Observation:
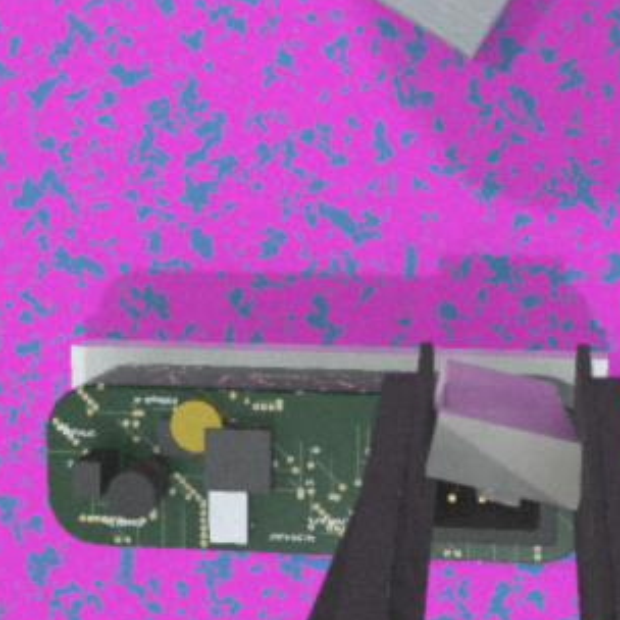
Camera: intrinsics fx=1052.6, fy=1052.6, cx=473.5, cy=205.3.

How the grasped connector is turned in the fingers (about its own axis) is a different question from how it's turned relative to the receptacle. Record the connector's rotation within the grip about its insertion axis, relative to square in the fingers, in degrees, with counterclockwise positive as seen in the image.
-13°
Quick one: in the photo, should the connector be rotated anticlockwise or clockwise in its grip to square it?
It should be rotated anticlockwise in its grip.
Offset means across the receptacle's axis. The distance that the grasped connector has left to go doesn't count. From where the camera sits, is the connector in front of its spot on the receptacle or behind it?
in front
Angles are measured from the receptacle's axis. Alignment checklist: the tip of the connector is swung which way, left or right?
left
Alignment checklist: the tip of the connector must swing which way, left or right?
right
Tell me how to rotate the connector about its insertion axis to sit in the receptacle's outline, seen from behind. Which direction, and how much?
Counterclockwise, 13 degrees
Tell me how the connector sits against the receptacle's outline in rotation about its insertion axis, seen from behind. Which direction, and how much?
Clockwise, 13 degrees
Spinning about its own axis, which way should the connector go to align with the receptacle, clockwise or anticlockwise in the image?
It should go anticlockwise.
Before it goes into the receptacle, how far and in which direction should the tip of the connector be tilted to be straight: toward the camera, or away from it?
2° toward the camera
